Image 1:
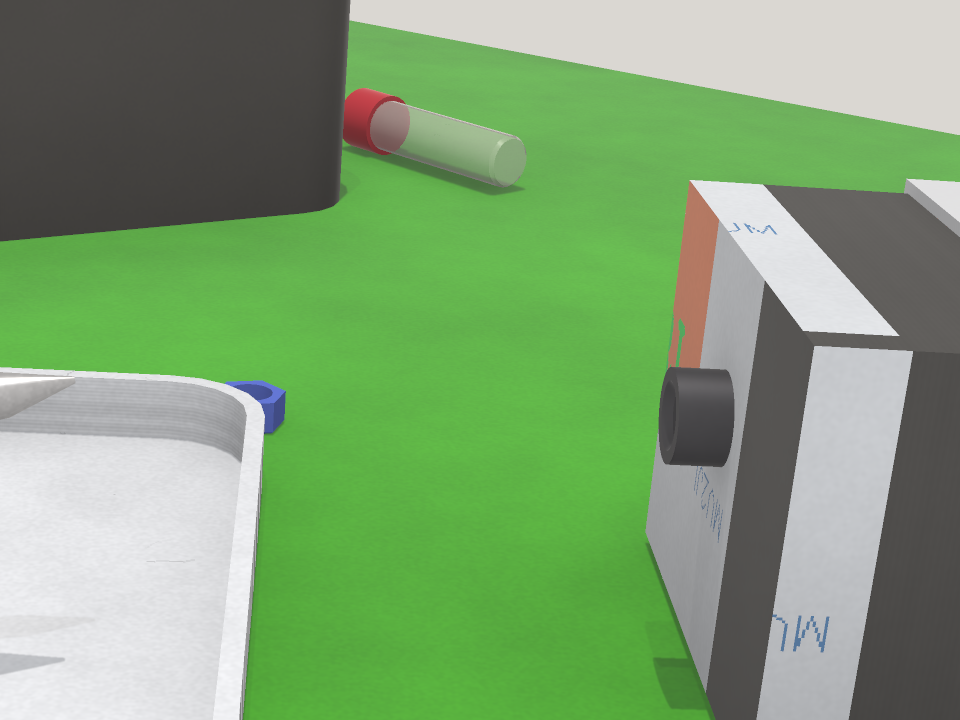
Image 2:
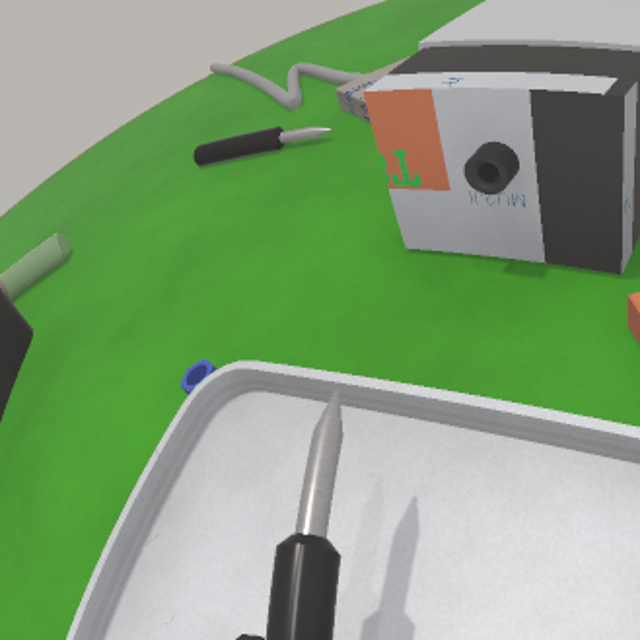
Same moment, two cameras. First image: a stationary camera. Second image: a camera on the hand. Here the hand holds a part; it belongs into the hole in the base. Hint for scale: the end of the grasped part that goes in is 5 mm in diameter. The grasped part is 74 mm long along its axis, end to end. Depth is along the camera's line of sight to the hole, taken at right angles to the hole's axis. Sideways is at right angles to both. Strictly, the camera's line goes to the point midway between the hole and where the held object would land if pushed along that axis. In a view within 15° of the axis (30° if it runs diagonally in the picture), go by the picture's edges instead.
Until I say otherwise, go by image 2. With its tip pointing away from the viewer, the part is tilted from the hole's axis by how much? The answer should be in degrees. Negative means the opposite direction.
0
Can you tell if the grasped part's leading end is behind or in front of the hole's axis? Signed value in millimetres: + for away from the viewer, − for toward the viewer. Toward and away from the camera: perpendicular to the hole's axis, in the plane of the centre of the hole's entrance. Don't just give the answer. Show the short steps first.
Image 2: tip at (337, 390), hole at (485, 175)
Image 1: tip at (74, 379), hole at (668, 415)
Let g be the gap along the axis, d the offset away from image 2's camera, and s the offset to the right in image 2
s ≈ 0.9 mm
In image 2 it looks 40.6 mm out along the axis: 0.65 g + 0.76 d = 40.6
In image 1 it looks 64.1 mm out along the axis: 0.98 g + 0.18 d - 0.1 s = 64.1
Solving: g = 66.1 mm, d = -3.1 mm
Final answer: -3.1
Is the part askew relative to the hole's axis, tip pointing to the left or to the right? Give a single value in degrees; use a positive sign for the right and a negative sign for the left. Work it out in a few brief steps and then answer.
Tip at (337, 390)
30 mm back along its center line: (305, 576)
If it were straight, that would be at (249, 557)
The difference has a component of 59.2 px to the right
At about 6.63 px/mm, that's 59.2 / 6.63 = 8.9 mm
Its rear end leans asin(8.9 / 30) = 17° that way, so its tip points to the left
Final answer: -17
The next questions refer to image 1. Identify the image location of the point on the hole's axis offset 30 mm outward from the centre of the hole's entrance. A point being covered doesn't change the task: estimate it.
(405, 402)
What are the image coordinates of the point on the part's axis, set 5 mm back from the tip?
(28, 389)
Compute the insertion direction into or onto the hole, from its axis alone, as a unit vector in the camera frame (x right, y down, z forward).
[0.99, 0.05, 0.10]
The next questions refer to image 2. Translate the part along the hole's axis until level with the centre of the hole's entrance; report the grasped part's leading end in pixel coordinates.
(496, 168)
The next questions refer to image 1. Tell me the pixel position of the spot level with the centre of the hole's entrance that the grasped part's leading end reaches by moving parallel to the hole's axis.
(675, 409)
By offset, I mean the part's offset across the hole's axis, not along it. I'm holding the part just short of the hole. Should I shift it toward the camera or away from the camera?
I should shift it away from the camera.
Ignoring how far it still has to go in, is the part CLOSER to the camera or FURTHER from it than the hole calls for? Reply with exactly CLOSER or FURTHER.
CLOSER
